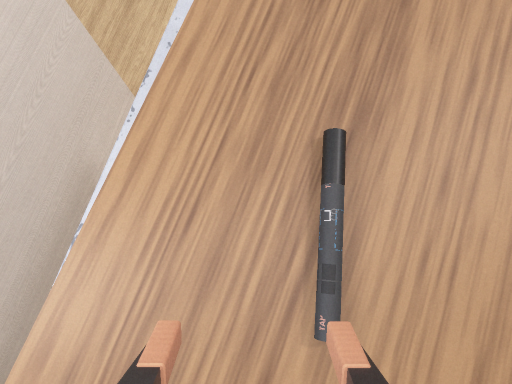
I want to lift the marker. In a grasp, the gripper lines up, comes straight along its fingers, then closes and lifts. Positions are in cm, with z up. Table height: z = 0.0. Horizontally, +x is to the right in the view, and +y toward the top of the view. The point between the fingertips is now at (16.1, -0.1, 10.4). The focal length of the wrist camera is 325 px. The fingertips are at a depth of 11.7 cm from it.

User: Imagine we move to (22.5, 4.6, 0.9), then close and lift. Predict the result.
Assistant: It's held firmly, and lifts cleanly.

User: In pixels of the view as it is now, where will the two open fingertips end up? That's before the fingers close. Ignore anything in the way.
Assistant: (310, 229) and (386, 229)

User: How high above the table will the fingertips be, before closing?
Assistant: 0.9 cm
